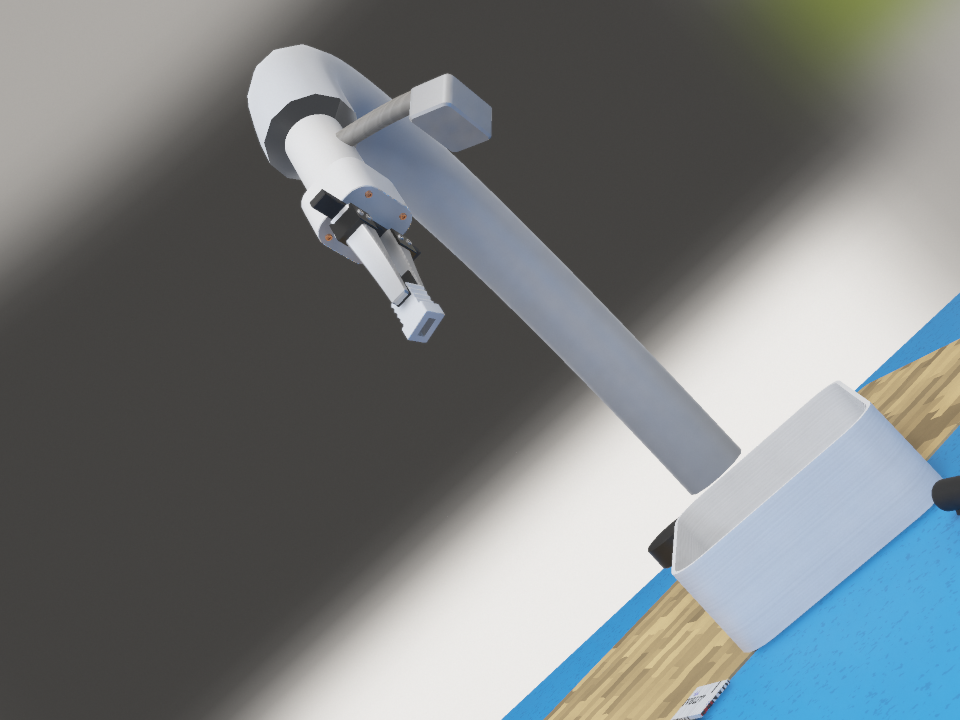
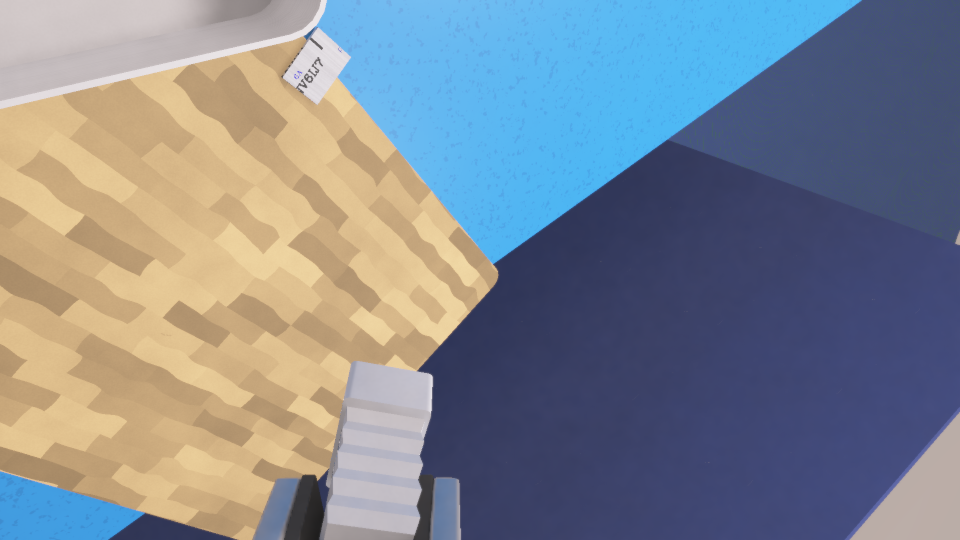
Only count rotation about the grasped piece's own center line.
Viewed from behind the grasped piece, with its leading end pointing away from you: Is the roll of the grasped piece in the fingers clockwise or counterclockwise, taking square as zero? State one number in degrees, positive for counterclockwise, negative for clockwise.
-15.0
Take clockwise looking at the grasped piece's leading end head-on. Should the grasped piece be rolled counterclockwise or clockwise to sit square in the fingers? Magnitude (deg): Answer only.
clockwise, 15.0 degrees
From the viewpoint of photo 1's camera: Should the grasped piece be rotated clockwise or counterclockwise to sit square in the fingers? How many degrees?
clockwise, 15.0 degrees
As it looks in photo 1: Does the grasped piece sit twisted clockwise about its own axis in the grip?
no
